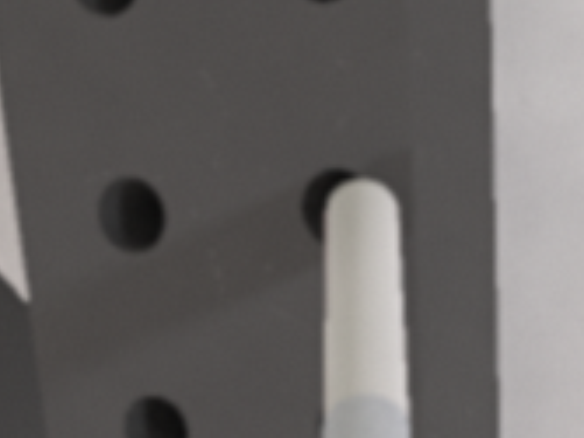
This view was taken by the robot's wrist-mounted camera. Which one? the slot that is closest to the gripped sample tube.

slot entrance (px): [337, 208]
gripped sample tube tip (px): [362, 210]
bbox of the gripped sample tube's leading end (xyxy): [331, 180, 393, 238]
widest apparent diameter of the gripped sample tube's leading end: 62 px
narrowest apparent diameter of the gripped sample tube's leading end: 58 px
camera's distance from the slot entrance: 22.1 cm
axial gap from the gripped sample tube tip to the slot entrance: 2.4 mm
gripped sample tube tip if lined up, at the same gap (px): [333, 209]
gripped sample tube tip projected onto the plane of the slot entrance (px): [366, 209]
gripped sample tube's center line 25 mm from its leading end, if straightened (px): [312, 221]

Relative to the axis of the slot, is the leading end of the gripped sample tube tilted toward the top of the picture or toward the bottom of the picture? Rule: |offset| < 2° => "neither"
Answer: up

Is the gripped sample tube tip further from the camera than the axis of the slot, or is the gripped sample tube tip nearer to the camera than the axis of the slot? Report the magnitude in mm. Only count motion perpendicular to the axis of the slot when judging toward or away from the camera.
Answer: 4.3 mm nearer

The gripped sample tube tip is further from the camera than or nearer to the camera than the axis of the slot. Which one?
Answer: nearer

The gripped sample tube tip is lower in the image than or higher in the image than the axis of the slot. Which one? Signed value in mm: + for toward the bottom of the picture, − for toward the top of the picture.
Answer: 0.9

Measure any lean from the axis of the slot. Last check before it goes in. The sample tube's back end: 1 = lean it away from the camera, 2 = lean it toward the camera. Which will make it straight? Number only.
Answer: 1

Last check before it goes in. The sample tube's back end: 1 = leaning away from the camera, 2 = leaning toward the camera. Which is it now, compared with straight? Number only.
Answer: 2
